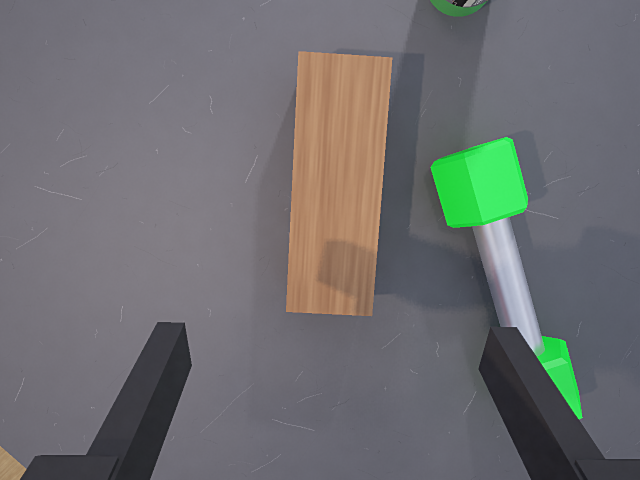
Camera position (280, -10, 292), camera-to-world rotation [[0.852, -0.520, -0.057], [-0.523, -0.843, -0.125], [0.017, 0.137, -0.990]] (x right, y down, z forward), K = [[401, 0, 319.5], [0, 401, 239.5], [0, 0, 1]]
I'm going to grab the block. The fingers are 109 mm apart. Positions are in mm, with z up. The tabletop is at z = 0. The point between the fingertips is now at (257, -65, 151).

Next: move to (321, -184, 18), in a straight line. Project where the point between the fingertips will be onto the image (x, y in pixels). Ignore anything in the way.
(486, 360)

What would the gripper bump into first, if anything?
The dumbbell
